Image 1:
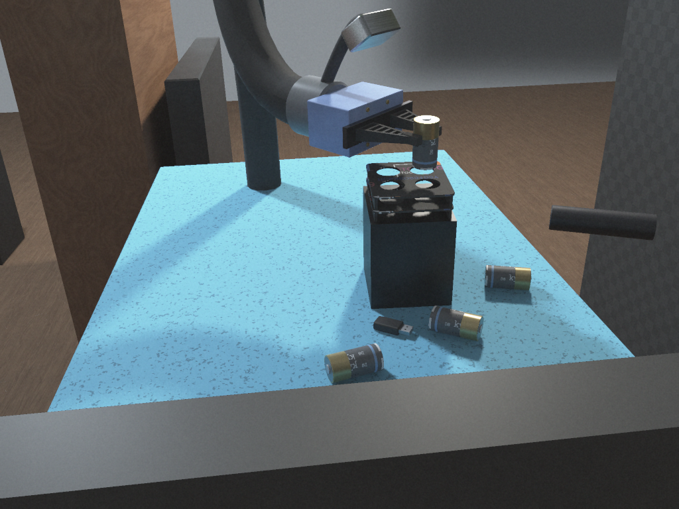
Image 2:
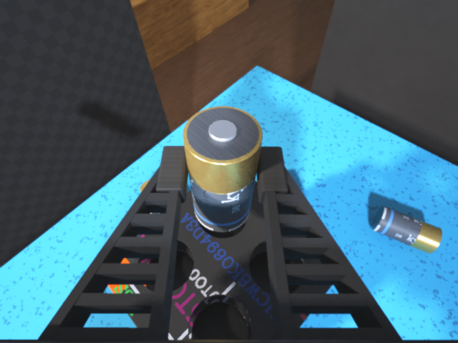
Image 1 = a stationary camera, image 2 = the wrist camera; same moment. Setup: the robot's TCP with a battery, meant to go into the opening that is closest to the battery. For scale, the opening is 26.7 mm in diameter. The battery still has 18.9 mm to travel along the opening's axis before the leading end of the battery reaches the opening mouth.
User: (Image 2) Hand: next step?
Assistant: Move the battery 5.4 mm away from the viewer. Then slide it straight in.
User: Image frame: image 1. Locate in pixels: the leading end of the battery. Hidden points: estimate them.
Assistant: (424, 165)
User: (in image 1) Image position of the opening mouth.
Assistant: (427, 183)
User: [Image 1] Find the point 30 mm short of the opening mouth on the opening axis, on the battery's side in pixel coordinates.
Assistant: (429, 156)
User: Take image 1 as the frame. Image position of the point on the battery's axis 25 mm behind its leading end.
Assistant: (425, 142)
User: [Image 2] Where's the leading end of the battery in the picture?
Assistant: (222, 206)
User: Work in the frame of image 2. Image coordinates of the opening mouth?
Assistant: (222, 214)
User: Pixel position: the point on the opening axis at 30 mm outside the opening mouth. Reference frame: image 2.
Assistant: (223, 183)
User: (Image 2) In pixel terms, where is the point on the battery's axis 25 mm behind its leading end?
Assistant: (222, 176)
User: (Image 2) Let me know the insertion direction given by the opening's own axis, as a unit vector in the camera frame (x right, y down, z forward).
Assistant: [-0.01, 0.59, 0.81]
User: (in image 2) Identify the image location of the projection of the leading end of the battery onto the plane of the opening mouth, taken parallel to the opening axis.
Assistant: (222, 223)
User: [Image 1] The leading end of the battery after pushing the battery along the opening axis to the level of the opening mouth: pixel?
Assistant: (423, 182)
